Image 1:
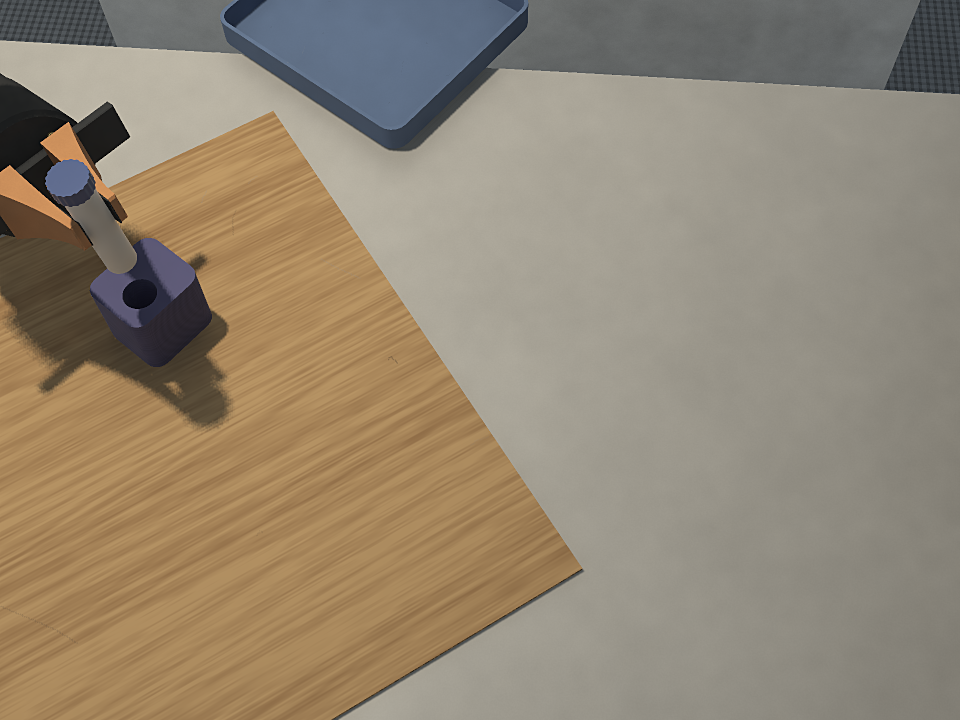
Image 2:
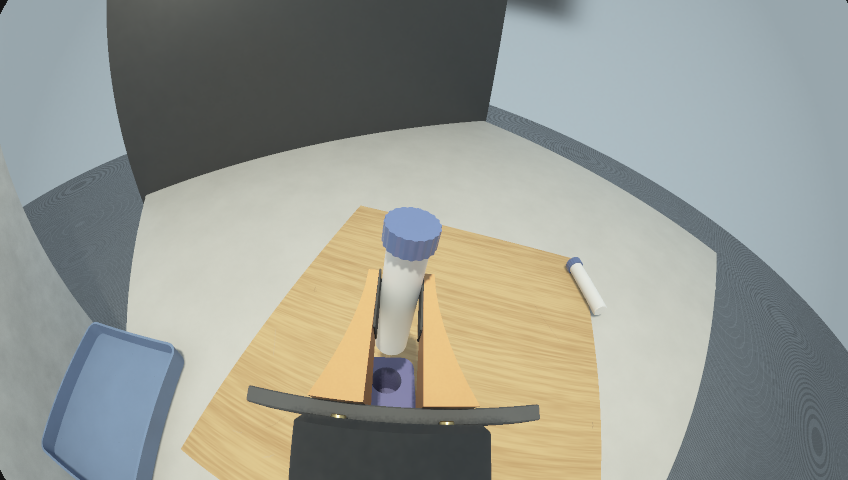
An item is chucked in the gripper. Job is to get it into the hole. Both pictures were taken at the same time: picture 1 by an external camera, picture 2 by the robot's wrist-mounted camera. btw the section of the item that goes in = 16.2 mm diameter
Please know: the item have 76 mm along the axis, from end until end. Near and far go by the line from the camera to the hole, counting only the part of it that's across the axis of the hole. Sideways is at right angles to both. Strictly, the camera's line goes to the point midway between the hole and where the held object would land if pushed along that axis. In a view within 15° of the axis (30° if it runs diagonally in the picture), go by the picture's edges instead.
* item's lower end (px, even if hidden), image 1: [121, 260]
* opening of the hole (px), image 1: [139, 293]
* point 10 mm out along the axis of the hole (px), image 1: [134, 284]
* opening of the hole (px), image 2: [386, 380]
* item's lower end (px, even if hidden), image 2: [390, 342]
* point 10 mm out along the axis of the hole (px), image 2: [386, 373]
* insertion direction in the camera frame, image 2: [-0.11, 0.78, 0.62]
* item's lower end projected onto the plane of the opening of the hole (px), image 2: [389, 375]
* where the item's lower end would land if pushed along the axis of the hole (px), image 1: [141, 300]
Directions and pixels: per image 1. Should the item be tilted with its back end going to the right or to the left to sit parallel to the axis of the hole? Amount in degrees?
4° right
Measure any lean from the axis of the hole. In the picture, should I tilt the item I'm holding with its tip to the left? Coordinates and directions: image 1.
Yes
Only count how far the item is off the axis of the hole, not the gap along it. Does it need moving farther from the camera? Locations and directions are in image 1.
Yes.
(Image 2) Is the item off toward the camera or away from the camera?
away from the camera
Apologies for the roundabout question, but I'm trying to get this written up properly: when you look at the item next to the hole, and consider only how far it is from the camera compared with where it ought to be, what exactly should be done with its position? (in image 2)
Move it closer to the camera
